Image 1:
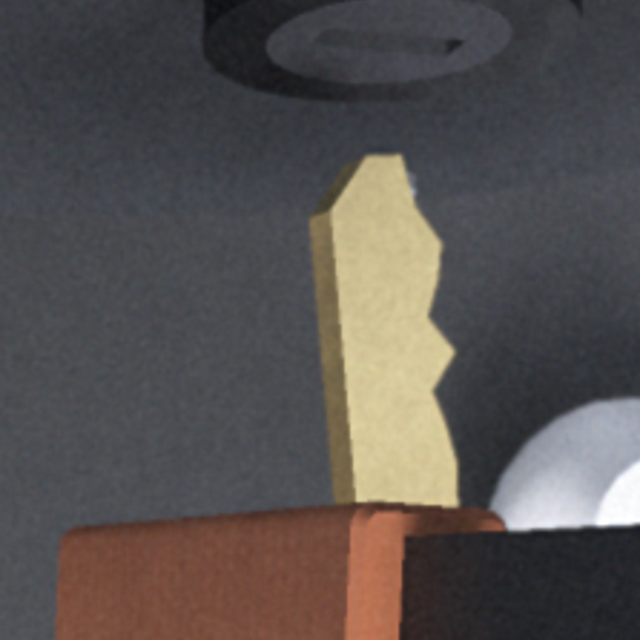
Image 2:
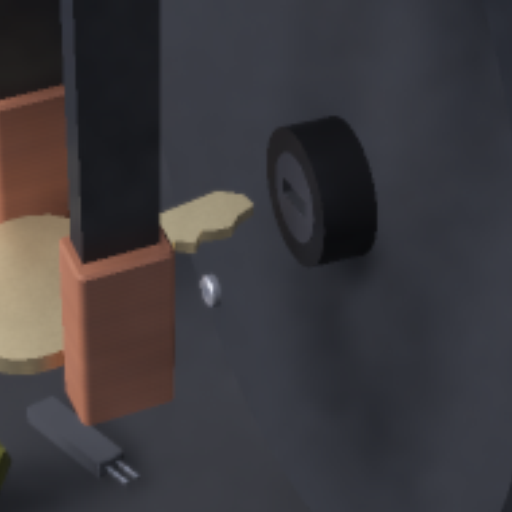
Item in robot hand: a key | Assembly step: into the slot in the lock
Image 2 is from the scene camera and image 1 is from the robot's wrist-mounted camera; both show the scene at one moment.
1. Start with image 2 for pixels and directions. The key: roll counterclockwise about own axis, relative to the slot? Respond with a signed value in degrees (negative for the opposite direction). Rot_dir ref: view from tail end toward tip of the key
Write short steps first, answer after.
Across its tip, its midline runs from (244, 200) to (253, 210)
Matched to the slot, that would run from (244, 201) to (253, 208)
So it's rolled about 13° clockwise
Answer: -13
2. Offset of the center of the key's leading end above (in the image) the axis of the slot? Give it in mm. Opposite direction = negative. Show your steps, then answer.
Tip at (248, 205), slot at (294, 197)
Gap along the axis ≈ 7.1 mm
Pushed straight in, it lands at (292, 195)
Its miss has a component of 2.7 px up in the image
Scale that way ≈ 6.73 px/mm
Offset = 2.7 / 6.73 = 0.4 mm
Answer: +0.4
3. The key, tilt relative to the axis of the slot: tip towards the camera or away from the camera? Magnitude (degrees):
Away, 5°
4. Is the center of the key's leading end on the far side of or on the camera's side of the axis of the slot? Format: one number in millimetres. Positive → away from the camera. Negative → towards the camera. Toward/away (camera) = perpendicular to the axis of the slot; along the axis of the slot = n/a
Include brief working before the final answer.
Image 2: tip at (248, 205), slot at (294, 197)
Image 1: tip at (372, 160), slot at (387, 41)
Let g be the gap along the axis, d the offset away from image 2's camera, and s the offset downward in image 2
s ≈ -0.4 mm
In image 2 it looks 6.8 mm out along the axis: 0.94 g + 0.34 d = 6.8
In image 1 it looks -0.7 mm across the axis (right is positive): -0.98 d + 0.19 s = -0.7
Solving: g = 7.0 mm, d = 0.6 mm
Answer: +0.6
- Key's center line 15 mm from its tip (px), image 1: (394, 417)
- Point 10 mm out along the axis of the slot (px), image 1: (382, 210)
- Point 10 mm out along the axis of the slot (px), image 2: (232, 211)
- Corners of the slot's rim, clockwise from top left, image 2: (283, 176), (306, 203), (306, 219), (283, 192)
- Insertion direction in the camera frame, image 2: [0.91, -0.23, 0.36]
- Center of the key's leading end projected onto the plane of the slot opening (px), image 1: (375, 40)
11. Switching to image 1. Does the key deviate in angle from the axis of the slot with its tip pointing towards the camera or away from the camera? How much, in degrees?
Towards, 7°
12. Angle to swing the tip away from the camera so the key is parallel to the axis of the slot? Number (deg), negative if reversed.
+7
